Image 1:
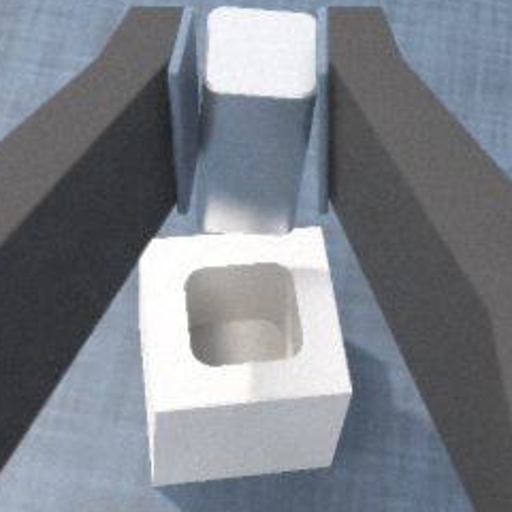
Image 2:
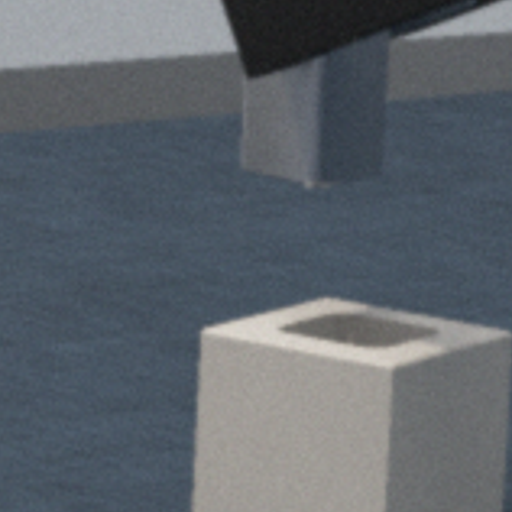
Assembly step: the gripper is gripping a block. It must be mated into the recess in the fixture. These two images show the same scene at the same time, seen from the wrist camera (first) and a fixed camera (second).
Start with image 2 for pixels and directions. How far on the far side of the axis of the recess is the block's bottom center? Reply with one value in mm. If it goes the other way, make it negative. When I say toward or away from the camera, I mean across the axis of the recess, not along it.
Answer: 5
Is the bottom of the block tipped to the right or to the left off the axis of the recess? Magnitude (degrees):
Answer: 0.3° right
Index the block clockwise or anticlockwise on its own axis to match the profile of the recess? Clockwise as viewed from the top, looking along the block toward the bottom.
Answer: Anticlockwise
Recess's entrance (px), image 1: [243, 312]
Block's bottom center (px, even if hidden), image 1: [246, 194]
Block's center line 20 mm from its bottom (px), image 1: [254, 117]
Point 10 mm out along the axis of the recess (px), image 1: [246, 282]
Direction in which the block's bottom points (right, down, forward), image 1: [-0.11, 0.62, 0.77]
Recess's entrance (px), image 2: [358, 330]
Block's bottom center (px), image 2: [311, 174]
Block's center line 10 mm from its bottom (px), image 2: [314, 105]
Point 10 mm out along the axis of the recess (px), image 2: [362, 261]
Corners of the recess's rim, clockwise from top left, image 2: [266, 329], [339, 310], [450, 331], [378, 350]
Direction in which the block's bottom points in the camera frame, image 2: [-0.05, 0.98, 0.18]
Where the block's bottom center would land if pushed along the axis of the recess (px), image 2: [303, 319]
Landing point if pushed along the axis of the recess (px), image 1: [238, 263]
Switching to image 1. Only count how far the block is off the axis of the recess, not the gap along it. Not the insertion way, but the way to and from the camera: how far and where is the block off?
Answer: 9 mm too far from the camera
